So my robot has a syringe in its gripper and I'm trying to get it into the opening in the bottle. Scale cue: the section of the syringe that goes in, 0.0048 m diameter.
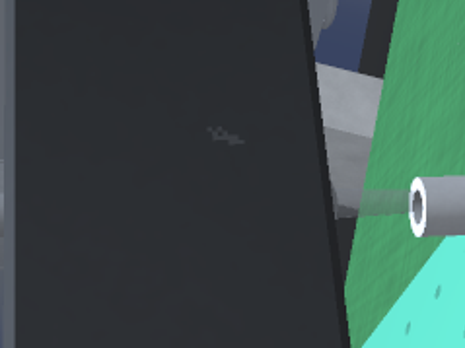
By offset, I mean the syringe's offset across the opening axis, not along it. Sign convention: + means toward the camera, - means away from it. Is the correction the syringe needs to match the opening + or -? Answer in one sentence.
The correction is -.
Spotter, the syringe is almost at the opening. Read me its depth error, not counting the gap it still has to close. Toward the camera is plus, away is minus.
+2.0 mm
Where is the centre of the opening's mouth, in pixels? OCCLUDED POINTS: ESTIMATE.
[417, 207]
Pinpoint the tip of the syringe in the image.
[411, 201]
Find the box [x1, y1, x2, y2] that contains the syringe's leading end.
[408, 189, 414, 212]
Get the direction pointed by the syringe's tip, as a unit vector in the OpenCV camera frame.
[1.00, -0.03, 0.01]
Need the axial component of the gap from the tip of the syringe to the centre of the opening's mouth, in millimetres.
1.6 mm
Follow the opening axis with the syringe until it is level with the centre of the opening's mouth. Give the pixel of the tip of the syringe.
[421, 200]
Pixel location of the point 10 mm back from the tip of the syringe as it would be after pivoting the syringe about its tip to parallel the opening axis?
[349, 203]
